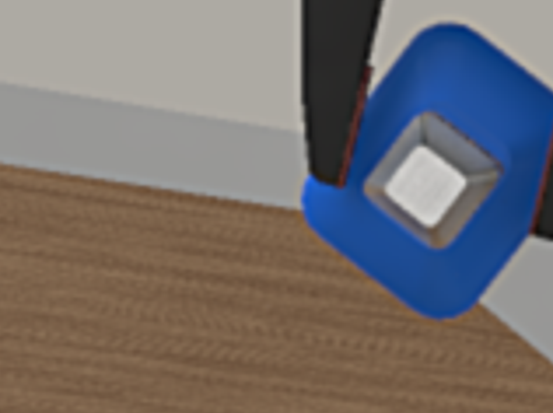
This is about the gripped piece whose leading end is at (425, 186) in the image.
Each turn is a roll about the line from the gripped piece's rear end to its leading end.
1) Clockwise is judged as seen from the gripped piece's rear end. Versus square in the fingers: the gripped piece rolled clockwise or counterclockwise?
Counterclockwise
